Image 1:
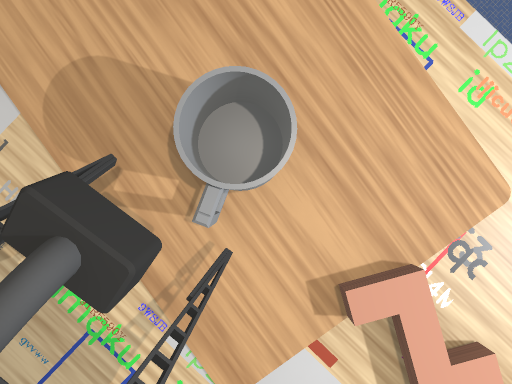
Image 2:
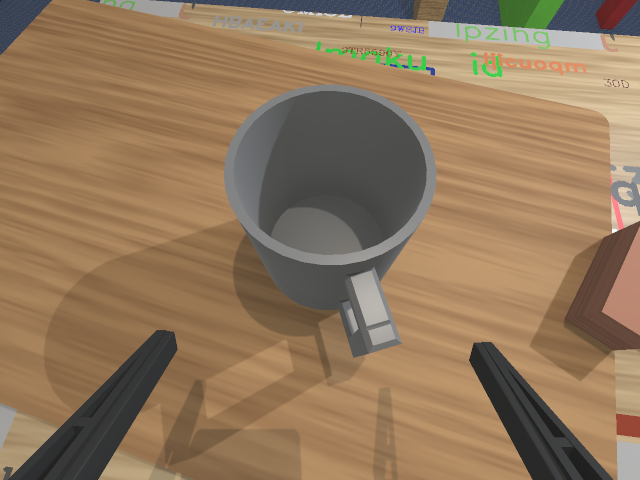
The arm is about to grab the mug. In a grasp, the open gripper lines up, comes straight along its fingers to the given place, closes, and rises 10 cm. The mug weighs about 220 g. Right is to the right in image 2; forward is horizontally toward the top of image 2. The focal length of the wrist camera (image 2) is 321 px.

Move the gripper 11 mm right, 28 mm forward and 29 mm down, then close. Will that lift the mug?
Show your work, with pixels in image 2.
Open fingertips: [243, 274] and [455, 281]
Their height above the table: 61 mm
Way in: clear.
The fingers overlap it by 27 mm from their tips.
Width at the pads: 42 mm
Once gripped, the pads press on it head-on.
Weight: about 220 g
Center of mass: [330, 232]
The pads can hold that.
Answer: Yes

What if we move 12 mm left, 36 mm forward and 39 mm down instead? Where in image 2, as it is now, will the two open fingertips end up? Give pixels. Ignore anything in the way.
[199, 263] and [392, 270]

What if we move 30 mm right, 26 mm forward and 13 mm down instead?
[285, 268] and [527, 276]

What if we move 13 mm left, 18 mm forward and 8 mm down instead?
[156, 287] and [412, 296]

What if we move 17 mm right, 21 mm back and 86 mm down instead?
[271, 394] and [438, 401]

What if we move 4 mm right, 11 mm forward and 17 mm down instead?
[212, 310] and [455, 319]

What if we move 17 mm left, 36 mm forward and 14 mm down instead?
[163, 243] and [392, 251]
